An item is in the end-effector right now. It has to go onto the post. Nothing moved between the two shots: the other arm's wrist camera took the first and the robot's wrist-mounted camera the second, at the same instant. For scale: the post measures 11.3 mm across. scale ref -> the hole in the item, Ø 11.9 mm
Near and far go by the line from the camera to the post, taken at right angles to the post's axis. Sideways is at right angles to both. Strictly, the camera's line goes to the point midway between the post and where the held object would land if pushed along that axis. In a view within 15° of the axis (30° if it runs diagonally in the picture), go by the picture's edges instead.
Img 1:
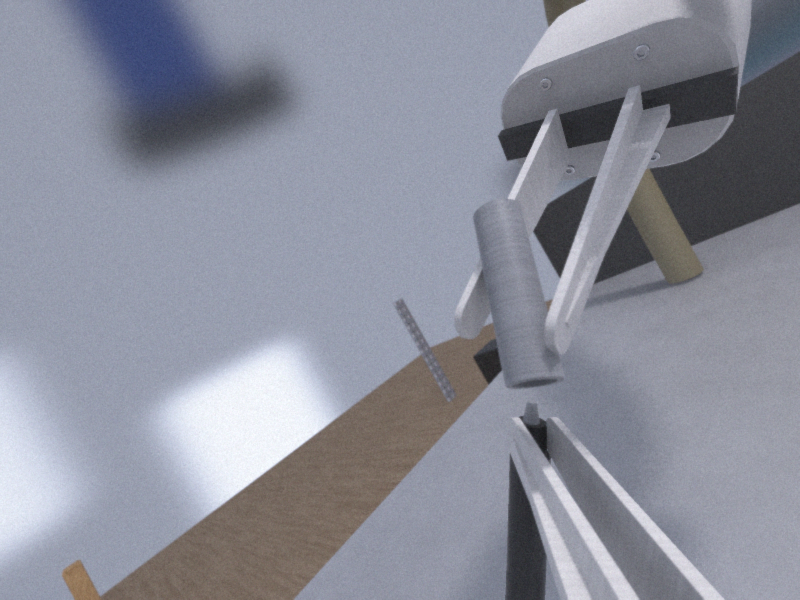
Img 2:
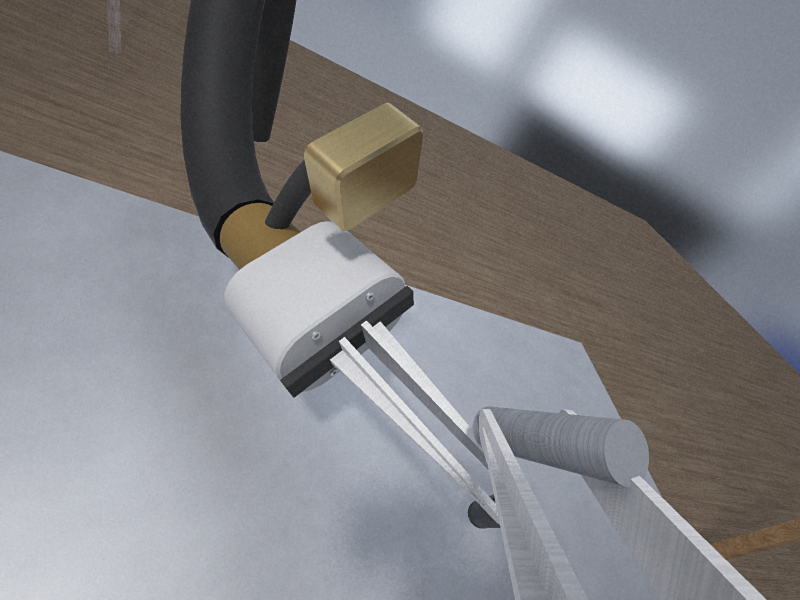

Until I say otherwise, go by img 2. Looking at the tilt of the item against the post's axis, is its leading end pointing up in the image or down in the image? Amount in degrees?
up, 27 degrees

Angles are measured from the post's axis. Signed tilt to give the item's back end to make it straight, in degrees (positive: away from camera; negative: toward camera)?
-14°

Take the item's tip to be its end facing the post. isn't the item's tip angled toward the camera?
yes

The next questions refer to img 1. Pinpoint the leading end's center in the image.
(534,383)

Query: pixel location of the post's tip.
(531,401)

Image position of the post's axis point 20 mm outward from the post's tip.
(533,345)

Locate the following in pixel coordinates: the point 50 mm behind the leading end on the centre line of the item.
(500,231)

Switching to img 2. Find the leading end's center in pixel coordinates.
(489,427)

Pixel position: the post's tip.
(519,506)

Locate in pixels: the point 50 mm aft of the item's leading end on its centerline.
(603,448)

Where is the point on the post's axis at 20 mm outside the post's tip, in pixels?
(535,503)

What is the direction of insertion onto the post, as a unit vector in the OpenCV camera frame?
[0.01, 0.53, 0.85]

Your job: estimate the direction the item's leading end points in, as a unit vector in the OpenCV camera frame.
[-0.39, 0.20, 0.90]

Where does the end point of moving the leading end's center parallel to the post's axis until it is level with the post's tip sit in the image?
(482,436)

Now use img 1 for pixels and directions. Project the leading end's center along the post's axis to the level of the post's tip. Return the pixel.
(532,438)
